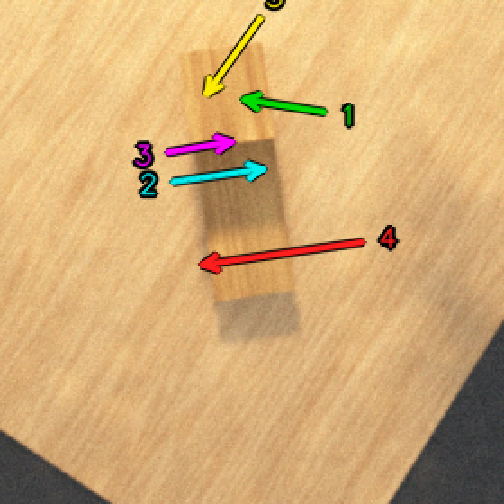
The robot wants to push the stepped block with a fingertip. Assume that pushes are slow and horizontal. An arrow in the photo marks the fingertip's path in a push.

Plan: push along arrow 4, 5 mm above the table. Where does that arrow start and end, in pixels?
From [362, 242] to [202, 264]

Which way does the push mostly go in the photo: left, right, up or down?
left

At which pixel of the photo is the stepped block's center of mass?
[233, 141]

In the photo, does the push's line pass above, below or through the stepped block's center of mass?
Below it

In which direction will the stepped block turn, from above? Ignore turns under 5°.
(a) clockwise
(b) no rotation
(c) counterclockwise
a
